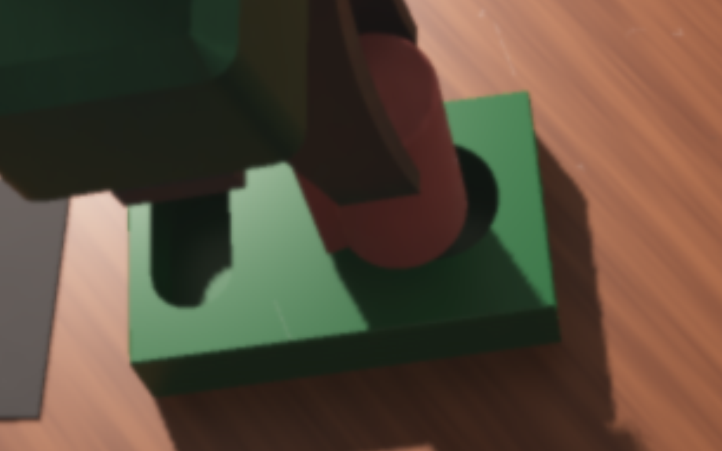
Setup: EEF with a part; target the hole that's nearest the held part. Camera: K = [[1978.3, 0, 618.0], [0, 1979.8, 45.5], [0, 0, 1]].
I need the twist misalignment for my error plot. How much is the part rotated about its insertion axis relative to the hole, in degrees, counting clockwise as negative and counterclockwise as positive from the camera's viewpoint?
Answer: 16°
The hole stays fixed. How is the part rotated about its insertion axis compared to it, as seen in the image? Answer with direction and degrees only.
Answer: counterclockwise 16 degrees
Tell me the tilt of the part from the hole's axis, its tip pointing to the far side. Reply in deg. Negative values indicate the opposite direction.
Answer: 0
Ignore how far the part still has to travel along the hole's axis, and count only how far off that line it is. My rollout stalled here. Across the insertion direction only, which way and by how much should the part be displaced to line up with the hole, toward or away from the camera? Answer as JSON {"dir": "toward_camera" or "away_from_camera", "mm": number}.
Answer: {"dir": "away_from_camera", "mm": 1.6}
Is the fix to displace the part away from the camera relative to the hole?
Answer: Yes
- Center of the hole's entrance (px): (434, 200)
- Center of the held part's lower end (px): (402, 210)
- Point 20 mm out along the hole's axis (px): (424, 162)
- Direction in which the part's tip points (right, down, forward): [0.04, 0.49, 0.87]
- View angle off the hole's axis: 26°
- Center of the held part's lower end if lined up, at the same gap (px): (433, 195)
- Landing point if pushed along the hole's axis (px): (404, 215)
